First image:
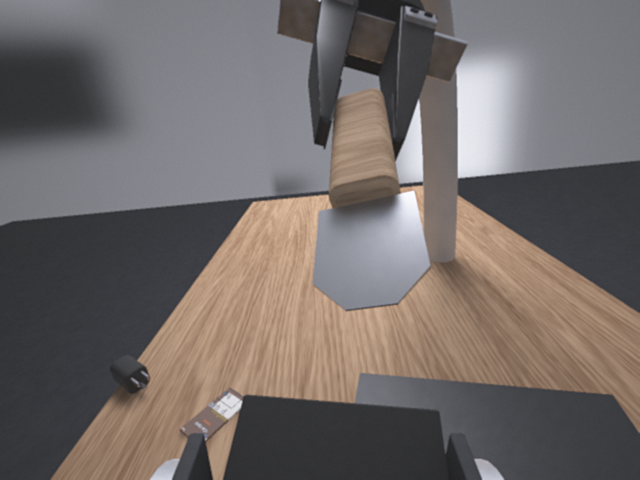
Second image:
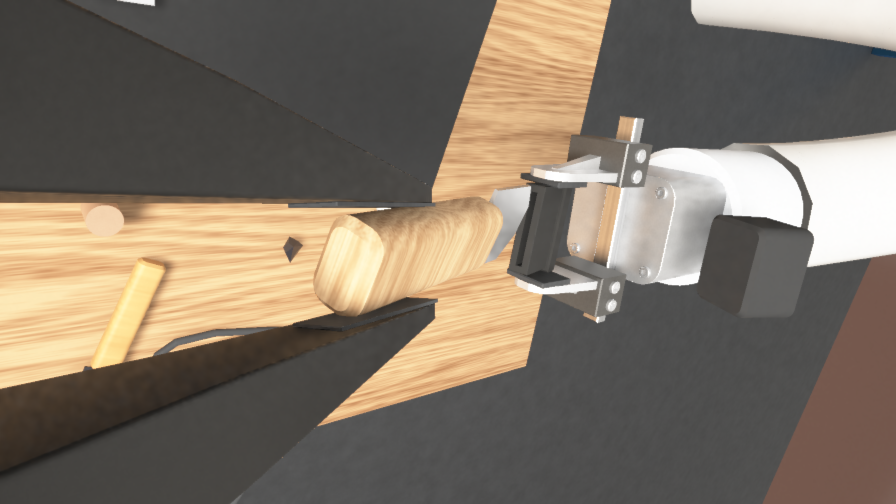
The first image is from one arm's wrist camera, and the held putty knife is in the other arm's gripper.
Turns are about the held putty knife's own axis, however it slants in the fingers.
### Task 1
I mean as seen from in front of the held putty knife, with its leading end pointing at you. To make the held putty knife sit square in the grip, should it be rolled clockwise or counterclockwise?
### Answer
clockwise

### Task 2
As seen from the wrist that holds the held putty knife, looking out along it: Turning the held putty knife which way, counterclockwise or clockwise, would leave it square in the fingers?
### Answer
counterclockwise

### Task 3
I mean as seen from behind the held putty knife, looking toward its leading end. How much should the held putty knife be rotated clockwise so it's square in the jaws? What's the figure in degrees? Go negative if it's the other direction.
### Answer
-30
